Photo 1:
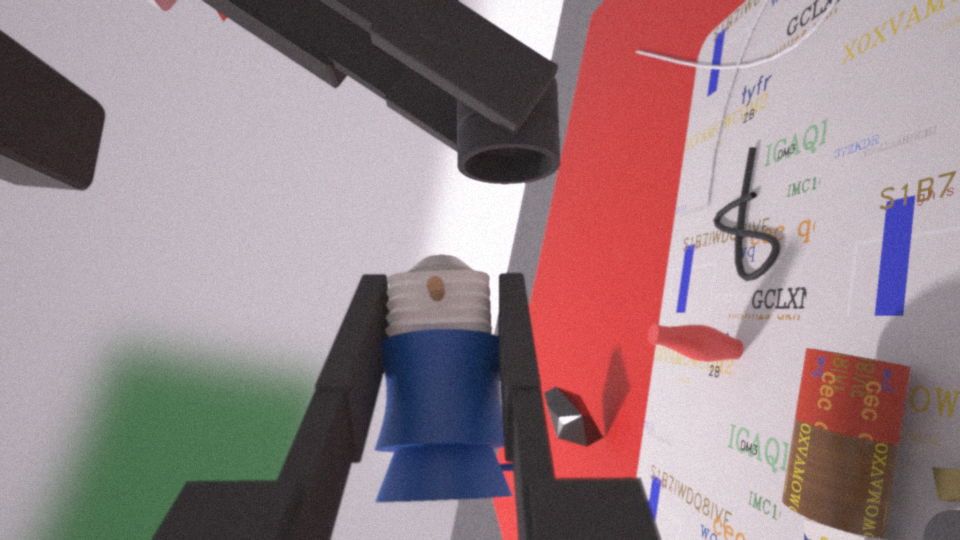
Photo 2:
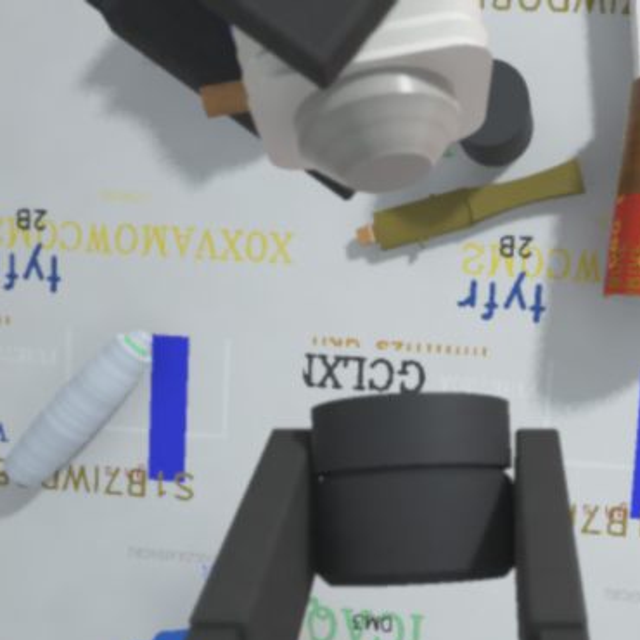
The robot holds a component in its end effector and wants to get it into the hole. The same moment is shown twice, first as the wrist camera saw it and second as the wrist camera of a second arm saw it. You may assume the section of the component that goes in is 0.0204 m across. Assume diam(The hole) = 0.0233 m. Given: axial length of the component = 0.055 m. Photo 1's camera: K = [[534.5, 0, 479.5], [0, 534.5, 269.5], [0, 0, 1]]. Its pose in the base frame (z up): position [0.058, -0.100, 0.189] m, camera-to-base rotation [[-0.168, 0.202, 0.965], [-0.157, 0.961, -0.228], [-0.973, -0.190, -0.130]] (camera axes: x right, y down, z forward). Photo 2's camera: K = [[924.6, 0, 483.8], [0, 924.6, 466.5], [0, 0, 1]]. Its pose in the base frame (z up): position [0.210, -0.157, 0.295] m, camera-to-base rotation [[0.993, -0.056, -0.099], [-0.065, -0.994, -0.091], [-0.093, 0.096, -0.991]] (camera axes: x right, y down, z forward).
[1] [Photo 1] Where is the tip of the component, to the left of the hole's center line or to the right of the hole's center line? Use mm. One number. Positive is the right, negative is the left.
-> -17.5
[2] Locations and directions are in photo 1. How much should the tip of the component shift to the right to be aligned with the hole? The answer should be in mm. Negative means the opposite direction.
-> 17.5
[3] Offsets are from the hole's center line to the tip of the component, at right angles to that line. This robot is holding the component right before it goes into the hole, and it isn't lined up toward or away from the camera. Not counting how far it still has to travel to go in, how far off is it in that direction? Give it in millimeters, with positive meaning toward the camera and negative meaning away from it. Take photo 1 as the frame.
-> +1.1 mm
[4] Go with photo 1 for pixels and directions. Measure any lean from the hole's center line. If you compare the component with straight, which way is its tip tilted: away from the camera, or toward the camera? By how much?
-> Away from the camera, 10 degrees
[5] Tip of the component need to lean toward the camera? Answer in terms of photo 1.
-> Yes
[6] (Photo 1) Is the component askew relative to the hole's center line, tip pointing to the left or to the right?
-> Left
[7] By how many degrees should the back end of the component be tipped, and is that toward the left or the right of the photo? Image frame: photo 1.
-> 2°, toward the left.
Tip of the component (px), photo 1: [441, 262]
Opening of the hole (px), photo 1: [508, 166]
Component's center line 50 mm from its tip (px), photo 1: [444, 473]
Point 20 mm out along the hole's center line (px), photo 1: [509, 239]
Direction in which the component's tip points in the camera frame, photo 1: [-0.04, -0.93, 0.37]
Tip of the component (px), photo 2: [389, 174]
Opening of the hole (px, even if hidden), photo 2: [410, 407]
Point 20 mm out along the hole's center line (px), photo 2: [404, 266]
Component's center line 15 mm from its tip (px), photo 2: [363, 60]
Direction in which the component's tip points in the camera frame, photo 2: [0.23, 0.97, -0.09]
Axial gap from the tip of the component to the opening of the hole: 26.3 mm
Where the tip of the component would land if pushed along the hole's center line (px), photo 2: [398, 387]
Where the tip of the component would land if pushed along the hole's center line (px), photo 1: [442, 164]
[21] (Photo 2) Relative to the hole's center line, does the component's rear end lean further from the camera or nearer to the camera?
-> Further
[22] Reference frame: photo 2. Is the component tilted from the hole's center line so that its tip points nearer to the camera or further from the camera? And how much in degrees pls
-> Nearer, 2°
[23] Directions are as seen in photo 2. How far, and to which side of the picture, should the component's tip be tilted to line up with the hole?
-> 10° to the left
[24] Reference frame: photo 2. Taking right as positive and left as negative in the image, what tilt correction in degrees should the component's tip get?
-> -10°
